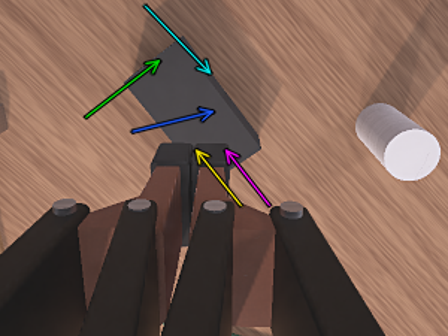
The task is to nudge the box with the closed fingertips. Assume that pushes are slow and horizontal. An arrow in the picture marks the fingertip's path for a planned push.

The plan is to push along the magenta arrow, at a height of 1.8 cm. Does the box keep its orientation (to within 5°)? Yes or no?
Yes
